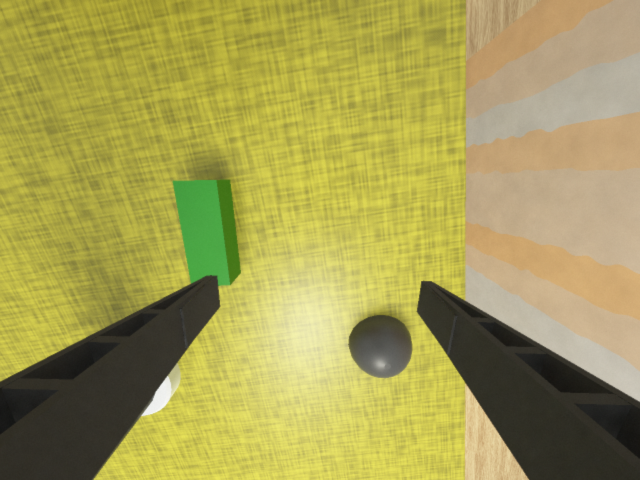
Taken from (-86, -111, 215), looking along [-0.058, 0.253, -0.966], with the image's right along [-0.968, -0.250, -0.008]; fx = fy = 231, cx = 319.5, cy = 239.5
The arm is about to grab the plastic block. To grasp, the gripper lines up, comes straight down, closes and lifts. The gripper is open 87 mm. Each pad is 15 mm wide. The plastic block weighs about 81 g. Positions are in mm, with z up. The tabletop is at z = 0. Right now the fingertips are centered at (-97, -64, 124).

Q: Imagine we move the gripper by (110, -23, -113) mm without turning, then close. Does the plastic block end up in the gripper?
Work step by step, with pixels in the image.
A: Open fingertips: (152, 175) and (253, 178)
Their height above the table: 12 mm
Way in: clear.
The fingers overlap it by 17 mm from their tips.
Width at the pads: 34 mm
Once gripped, the pads press on it head-on.
Weight: about 81 g
Center of mass: (210, 232), 44 mm horizontally from the middle of where it's gripped
The pads can hold that.
Answer: Yes
